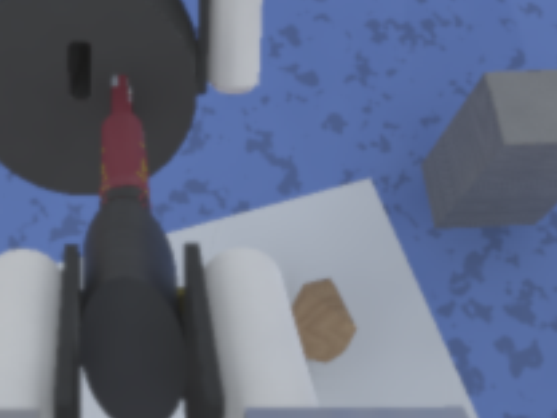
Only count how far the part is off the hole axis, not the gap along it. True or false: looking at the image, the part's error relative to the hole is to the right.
True

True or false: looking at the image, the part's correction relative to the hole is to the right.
False

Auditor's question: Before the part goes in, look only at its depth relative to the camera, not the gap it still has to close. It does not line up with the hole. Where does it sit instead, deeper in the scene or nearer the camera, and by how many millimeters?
Deeper in the scene, 3.6 mm

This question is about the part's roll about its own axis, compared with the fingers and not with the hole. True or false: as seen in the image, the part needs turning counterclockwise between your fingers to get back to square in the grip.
False

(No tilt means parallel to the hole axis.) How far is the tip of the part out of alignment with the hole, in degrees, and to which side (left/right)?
4 degrees, left

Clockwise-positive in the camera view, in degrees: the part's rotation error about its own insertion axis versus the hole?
-8°

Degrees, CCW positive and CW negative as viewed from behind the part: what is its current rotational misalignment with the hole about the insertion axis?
8°
